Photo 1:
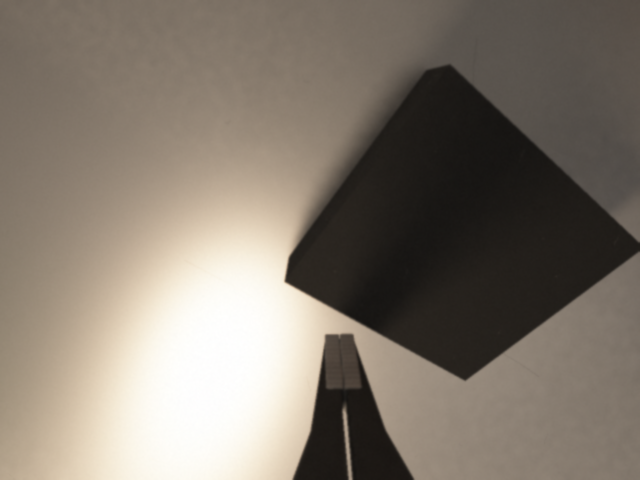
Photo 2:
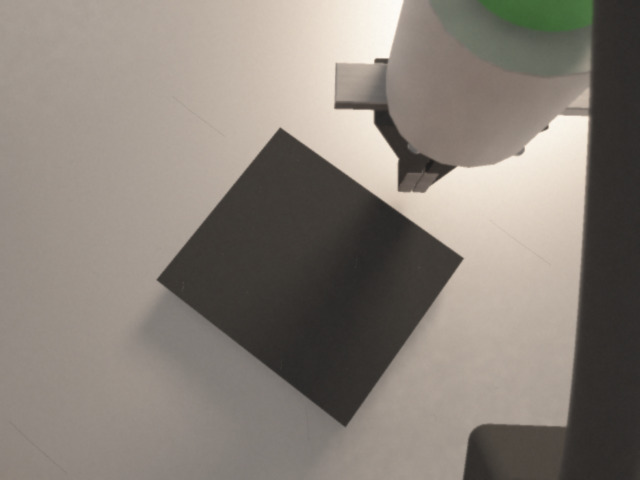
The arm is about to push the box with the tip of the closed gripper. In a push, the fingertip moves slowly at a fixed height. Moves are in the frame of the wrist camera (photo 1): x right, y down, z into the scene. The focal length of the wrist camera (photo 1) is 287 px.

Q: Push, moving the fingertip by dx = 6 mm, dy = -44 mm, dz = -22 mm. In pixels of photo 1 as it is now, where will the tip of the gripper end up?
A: (355, 265)

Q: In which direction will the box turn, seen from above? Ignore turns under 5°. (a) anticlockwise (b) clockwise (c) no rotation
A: b
